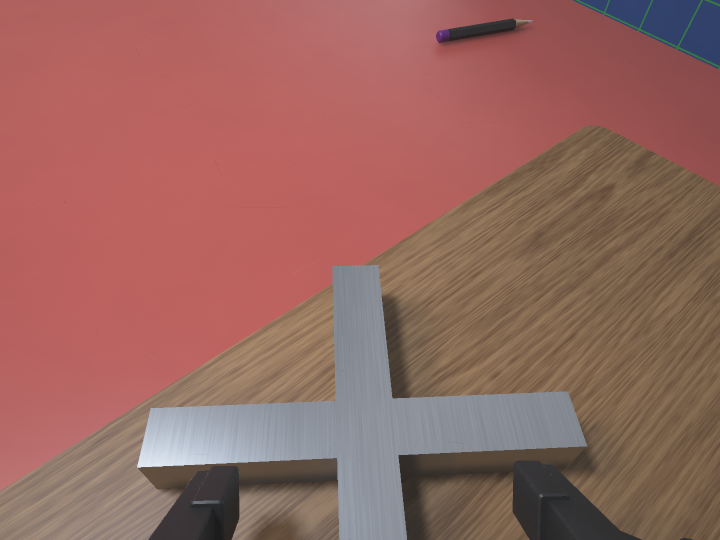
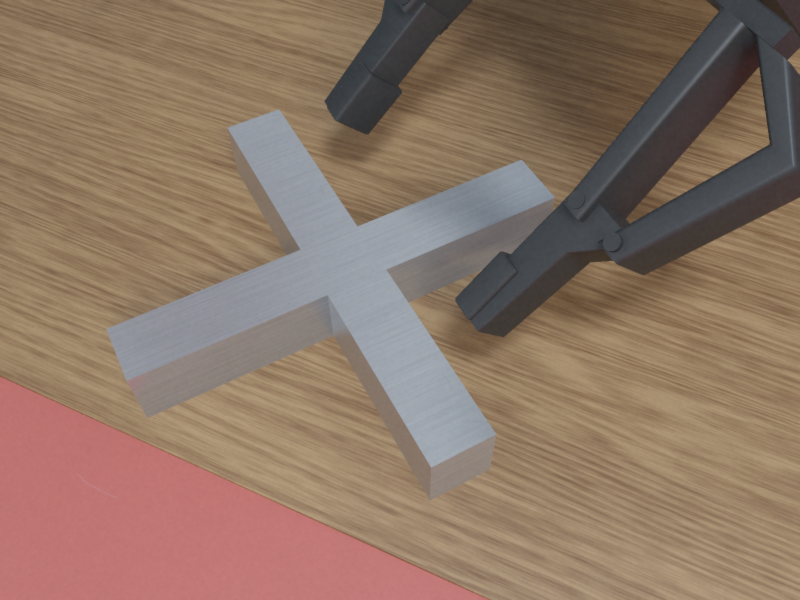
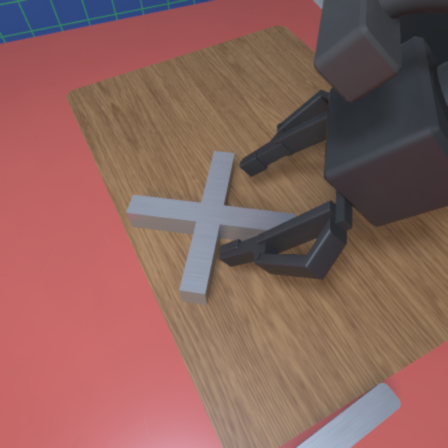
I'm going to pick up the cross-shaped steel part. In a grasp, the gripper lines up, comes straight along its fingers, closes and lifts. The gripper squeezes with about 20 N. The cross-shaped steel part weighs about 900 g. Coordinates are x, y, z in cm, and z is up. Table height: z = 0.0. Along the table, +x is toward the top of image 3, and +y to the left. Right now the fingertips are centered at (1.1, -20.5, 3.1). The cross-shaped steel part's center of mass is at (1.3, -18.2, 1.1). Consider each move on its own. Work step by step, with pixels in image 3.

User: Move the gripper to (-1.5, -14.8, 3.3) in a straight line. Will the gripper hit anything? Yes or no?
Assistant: Path of the gripper's tip: (237, 208) to (164, 235)
Height above the table: 3.1 cm to 3.3 cm
Nothing is in the way.
Answer: No

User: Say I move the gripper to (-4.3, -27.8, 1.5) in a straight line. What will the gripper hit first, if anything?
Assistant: Path of the gripper's tip: (237, 208) to (333, 275)
Height above the table: 3.1 cm to 1.5 cm
Nothing is in the way.
Answer: Nothing
